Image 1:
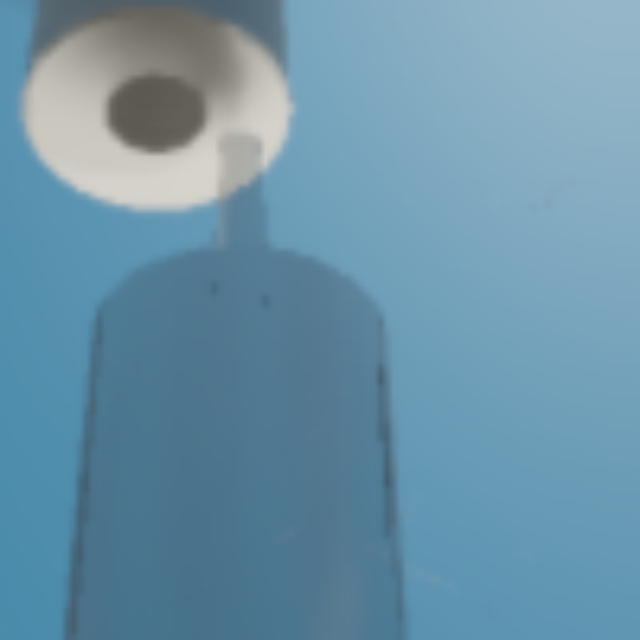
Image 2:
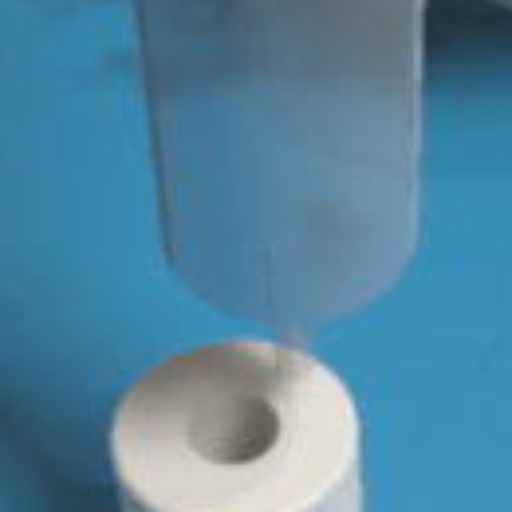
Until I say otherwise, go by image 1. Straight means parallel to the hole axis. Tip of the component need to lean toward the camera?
No
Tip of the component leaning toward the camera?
Yes
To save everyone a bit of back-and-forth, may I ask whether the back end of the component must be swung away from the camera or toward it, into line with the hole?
Toward
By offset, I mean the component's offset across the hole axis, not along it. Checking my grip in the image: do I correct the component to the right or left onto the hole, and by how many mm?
Left, 6 mm
